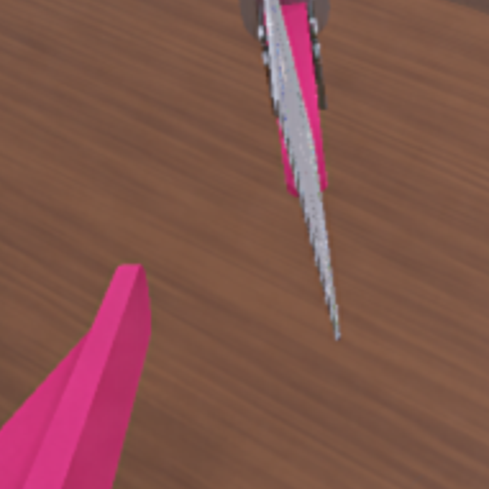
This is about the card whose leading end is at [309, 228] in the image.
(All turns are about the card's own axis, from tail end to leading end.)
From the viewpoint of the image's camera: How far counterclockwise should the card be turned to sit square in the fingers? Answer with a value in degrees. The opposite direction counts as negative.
-5

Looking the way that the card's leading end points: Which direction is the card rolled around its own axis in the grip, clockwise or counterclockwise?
clockwise
